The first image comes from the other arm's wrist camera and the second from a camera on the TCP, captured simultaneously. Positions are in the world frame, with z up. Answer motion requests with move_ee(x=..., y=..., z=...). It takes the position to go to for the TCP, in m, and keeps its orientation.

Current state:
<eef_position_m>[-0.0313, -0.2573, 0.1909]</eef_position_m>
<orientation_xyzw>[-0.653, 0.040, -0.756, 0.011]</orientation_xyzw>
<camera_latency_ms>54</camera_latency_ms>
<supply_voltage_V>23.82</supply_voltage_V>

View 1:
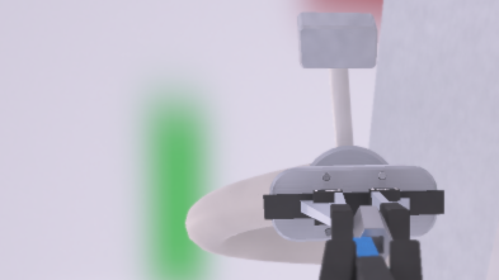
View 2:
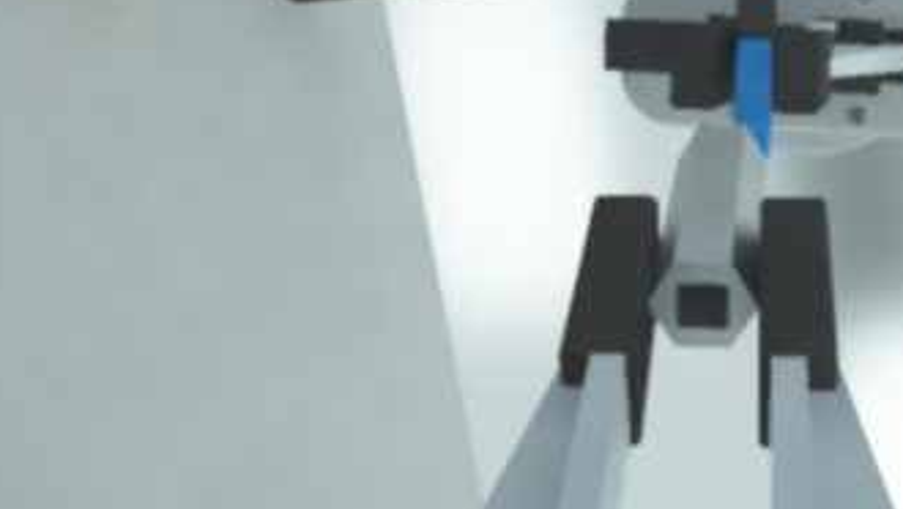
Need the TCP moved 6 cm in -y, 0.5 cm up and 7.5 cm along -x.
move_ee(x=-0.1063, y=-0.3173, z=0.1959)
